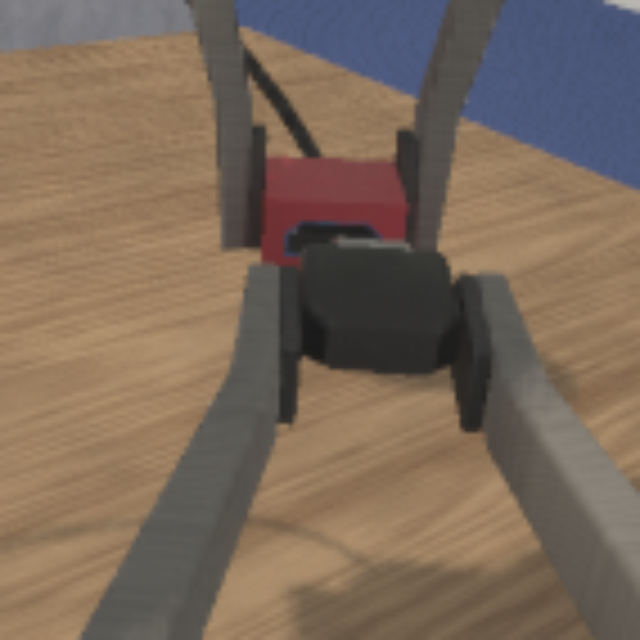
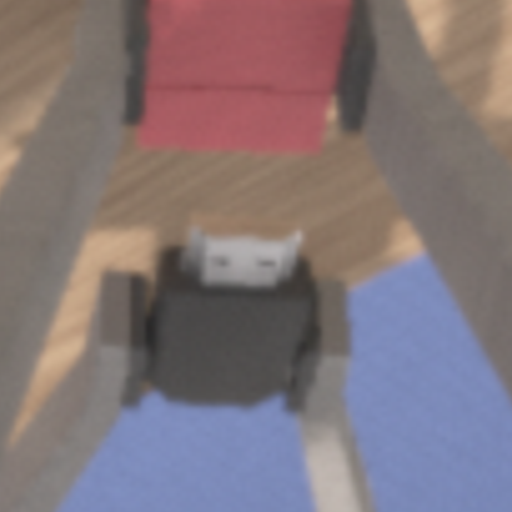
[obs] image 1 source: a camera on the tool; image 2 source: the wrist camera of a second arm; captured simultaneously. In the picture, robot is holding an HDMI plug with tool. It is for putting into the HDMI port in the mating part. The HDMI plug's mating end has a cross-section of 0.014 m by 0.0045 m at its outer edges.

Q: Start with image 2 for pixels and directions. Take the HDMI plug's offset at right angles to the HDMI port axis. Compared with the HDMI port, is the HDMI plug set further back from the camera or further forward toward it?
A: Further forward
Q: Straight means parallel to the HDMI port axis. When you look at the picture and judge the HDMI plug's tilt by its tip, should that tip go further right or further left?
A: The tip should go further left.
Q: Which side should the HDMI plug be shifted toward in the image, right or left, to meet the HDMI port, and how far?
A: Left, 4.6 mm
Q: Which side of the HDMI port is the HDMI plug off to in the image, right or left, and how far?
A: Right, 4.6 mm
